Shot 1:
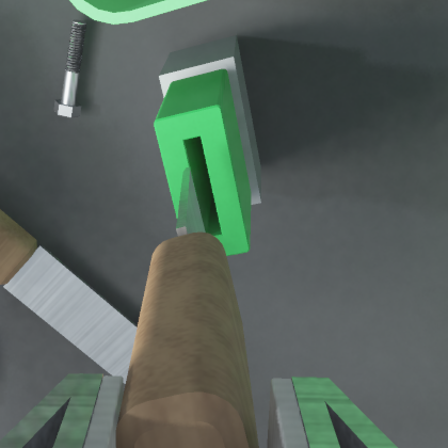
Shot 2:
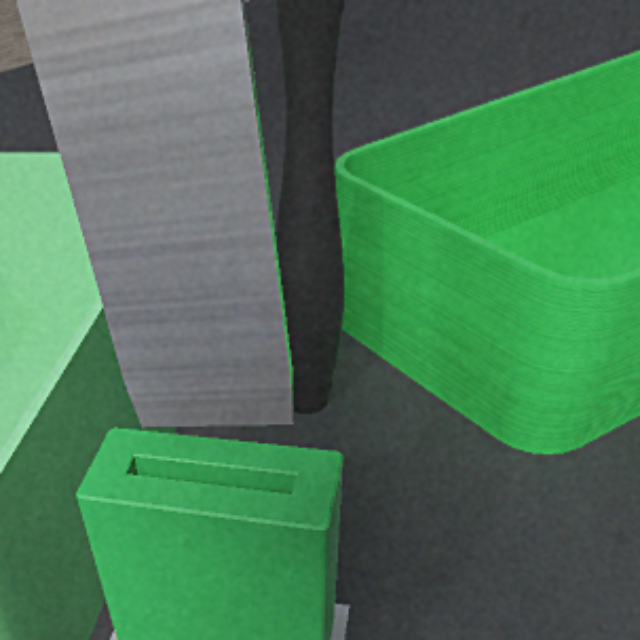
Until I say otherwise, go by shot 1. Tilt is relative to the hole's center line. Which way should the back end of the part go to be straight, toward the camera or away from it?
Away from the camera, by 8.5°.

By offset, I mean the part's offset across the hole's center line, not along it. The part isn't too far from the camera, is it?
Yes, it is.

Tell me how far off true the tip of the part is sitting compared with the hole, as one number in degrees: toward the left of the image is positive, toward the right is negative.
2.0°

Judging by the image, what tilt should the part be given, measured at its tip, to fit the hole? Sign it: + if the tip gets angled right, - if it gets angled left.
2.0°
